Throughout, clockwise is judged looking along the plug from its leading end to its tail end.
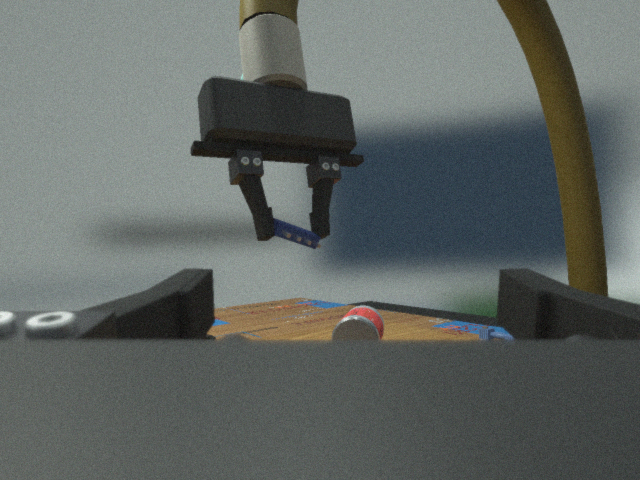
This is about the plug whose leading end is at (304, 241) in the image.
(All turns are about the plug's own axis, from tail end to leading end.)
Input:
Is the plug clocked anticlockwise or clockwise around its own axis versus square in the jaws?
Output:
Clockwise
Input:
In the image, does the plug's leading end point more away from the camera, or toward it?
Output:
Toward
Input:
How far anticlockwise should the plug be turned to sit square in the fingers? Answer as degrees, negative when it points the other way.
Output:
19
